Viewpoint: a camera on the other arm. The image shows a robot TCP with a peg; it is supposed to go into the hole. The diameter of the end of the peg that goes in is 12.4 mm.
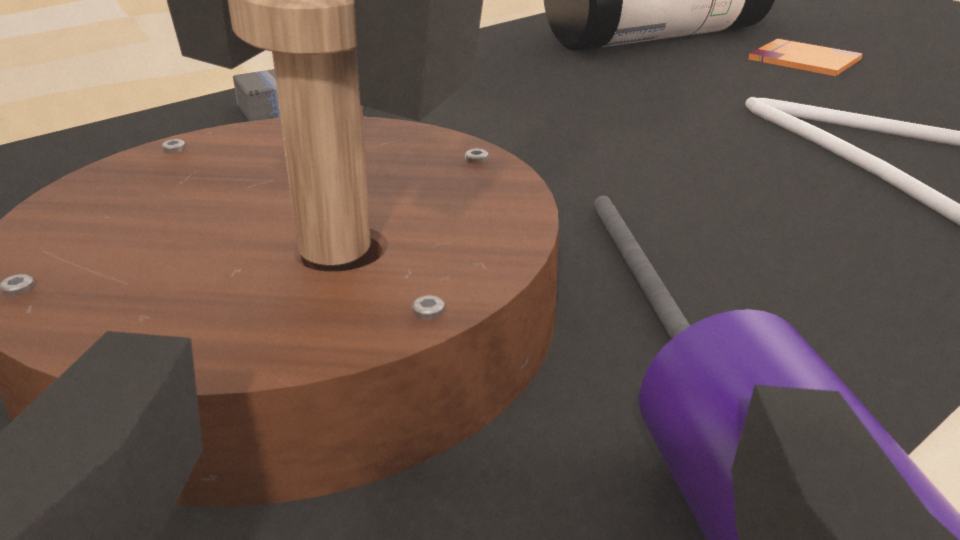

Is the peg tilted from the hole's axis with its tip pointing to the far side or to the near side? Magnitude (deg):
7.8° to the far side

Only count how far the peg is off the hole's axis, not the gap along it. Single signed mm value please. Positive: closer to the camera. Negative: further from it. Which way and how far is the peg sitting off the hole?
1.4

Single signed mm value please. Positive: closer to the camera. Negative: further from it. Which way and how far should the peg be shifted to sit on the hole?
-1.4
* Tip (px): x=333, y=242
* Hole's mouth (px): x=340, y=247
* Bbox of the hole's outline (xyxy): [300, 228, 381, 268]
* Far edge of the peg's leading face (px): x=331, y=221
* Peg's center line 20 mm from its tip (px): x=324, y=139
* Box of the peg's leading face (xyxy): [297, 221, 370, 264]
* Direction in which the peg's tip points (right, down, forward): [-0.03, 0.78, 0.62]
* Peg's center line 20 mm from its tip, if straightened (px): x=320, y=132
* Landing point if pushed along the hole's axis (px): x=335, y=252
